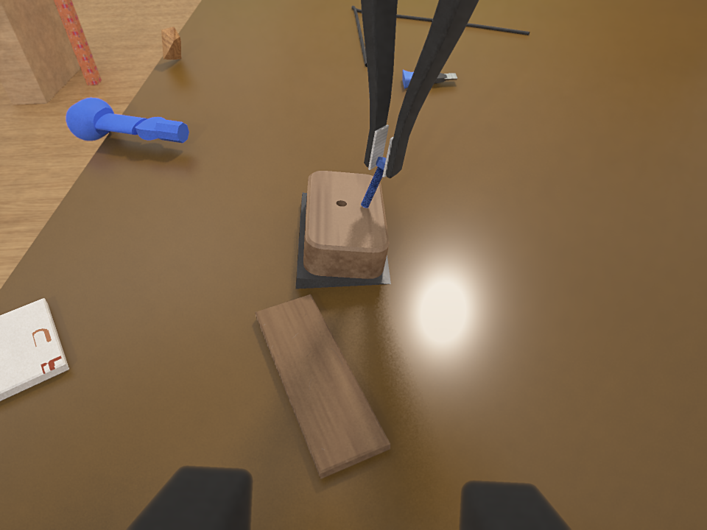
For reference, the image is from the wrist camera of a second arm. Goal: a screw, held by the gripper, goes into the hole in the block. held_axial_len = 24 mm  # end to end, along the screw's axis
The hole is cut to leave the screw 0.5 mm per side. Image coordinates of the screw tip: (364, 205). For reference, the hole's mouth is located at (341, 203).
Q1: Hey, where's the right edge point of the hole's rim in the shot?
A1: (346, 204)

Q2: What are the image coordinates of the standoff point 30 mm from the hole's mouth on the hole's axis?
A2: (348, 144)

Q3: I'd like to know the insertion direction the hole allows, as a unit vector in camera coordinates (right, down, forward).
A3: [-0.12, 0.73, 0.67]

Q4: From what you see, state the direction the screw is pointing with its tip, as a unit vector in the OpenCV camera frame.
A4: [-0.37, 0.77, 0.51]

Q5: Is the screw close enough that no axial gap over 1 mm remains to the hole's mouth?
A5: yes

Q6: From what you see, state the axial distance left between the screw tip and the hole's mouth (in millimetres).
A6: 0.9

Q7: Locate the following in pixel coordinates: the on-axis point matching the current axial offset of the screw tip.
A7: (341, 201)

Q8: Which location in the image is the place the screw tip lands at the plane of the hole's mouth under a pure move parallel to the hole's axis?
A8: (364, 207)

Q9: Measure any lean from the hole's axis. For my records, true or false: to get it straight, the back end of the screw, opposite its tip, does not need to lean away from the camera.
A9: True

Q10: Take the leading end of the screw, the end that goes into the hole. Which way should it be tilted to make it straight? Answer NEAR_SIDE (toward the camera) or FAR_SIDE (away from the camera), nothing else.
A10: FAR_SIDE

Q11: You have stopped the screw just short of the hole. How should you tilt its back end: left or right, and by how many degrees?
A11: Left, 14°
